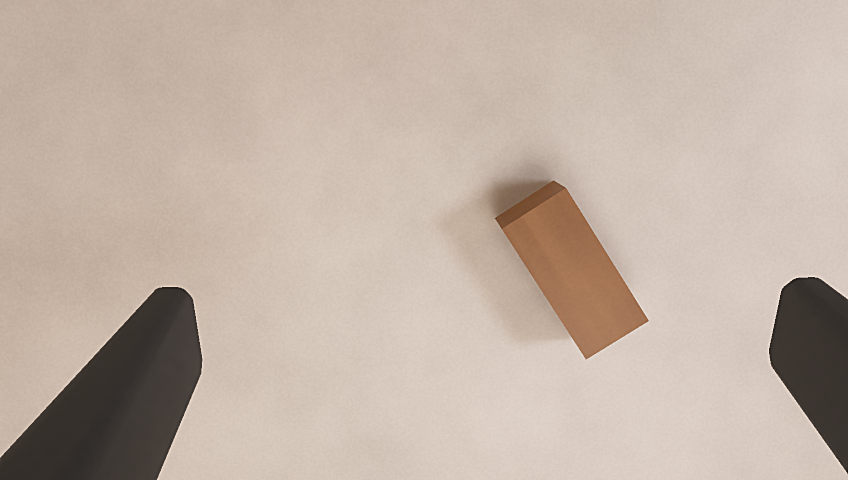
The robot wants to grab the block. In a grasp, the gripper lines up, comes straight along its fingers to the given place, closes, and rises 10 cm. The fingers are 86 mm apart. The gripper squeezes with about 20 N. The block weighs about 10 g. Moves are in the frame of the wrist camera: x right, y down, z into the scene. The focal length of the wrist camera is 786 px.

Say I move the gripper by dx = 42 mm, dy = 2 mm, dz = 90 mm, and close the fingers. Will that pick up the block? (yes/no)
no

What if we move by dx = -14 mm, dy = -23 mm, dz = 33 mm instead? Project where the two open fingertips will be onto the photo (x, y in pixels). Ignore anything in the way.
(176, 189) and (627, 182)
